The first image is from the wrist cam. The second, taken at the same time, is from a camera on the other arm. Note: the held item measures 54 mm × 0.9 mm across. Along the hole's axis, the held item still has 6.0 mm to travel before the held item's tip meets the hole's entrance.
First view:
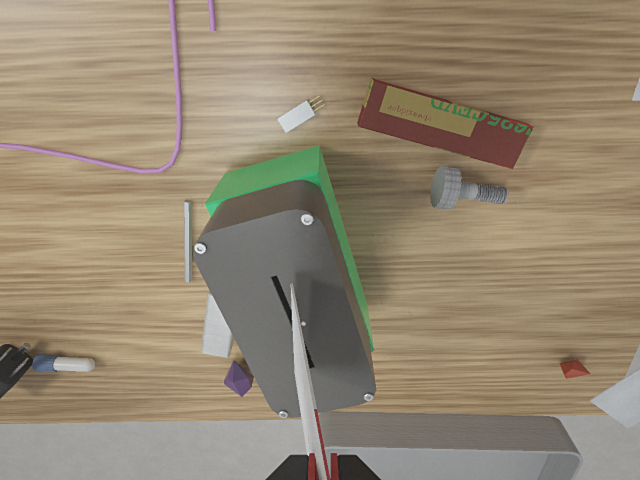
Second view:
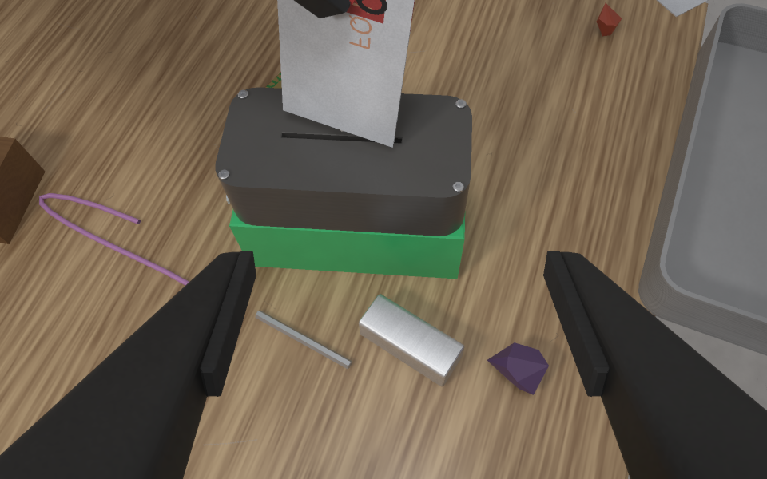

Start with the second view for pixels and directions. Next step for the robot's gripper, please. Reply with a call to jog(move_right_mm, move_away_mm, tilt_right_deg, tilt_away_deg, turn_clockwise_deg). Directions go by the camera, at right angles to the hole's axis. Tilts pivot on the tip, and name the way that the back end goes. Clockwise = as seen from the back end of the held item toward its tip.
jog(1.1, -0.8, -8, -7, -16)

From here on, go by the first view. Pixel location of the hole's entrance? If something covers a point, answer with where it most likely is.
(294, 325)

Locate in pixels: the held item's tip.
(293, 331)

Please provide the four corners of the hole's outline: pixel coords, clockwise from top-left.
(270, 277), (276, 275), (314, 367), (309, 368)

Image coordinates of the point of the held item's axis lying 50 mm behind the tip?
(310, 432)

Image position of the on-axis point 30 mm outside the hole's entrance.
(289, 374)

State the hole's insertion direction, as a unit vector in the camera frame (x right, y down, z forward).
[0.00, -0.47, 0.88]

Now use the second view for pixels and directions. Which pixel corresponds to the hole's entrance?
(341, 137)

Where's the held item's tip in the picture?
(337, 128)

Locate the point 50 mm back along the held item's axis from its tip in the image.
(341, 34)

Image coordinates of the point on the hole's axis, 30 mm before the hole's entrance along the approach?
(334, 94)

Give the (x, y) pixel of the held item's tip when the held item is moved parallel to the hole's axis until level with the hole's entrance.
(338, 136)

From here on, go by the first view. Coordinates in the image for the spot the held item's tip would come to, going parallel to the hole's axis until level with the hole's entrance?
(294, 323)
